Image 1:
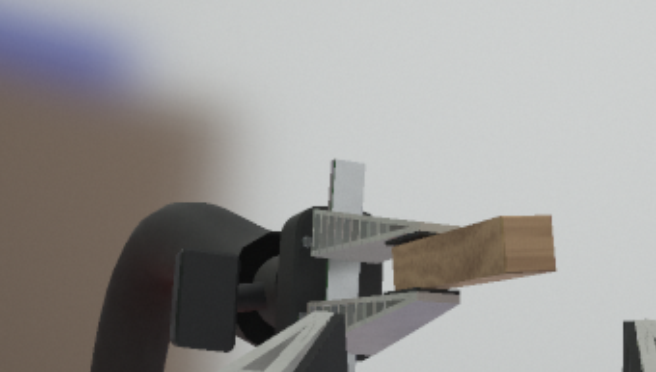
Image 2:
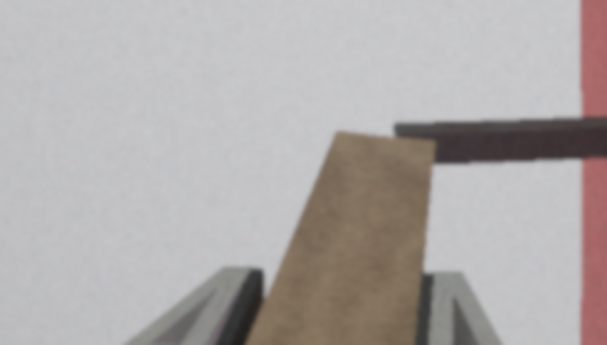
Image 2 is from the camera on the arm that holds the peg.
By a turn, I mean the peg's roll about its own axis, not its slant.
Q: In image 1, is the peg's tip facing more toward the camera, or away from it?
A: Toward

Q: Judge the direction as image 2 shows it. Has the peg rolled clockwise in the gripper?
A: Yes
